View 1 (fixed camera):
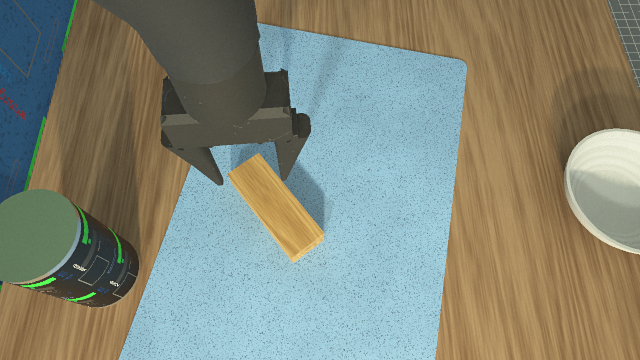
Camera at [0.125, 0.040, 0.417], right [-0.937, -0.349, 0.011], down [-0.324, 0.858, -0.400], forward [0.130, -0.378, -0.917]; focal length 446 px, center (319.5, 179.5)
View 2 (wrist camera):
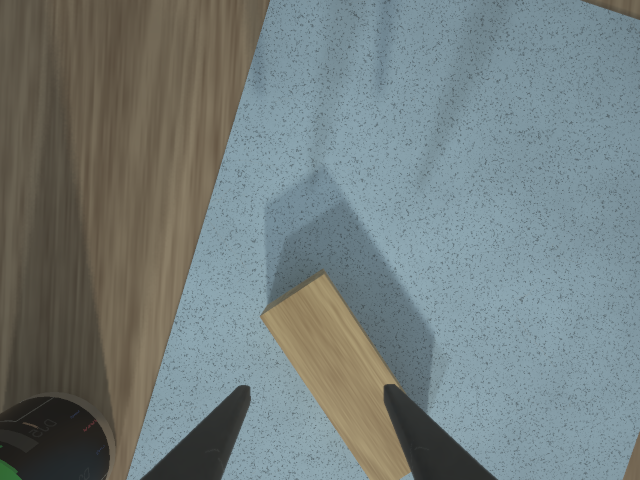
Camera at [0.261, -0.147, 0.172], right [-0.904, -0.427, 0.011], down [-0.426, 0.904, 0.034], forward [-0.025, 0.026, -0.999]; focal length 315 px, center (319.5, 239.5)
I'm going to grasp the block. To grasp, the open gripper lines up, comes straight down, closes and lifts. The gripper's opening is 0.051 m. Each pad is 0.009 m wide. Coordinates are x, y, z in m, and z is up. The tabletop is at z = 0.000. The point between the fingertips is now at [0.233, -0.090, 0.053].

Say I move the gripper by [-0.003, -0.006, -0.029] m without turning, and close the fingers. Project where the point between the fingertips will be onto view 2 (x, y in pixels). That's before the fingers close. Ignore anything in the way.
[328, 353]

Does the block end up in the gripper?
No

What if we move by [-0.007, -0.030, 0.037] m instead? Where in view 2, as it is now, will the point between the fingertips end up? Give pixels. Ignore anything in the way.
[391, 377]

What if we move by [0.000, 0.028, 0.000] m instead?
[285, 459]

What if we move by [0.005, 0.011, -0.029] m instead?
[298, 378]

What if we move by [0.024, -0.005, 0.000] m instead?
[266, 355]

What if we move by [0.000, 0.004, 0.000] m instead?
[312, 402]

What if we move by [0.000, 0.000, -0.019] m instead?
[317, 371]

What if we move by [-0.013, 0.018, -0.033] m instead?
[326, 402]

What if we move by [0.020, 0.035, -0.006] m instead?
[236, 443]
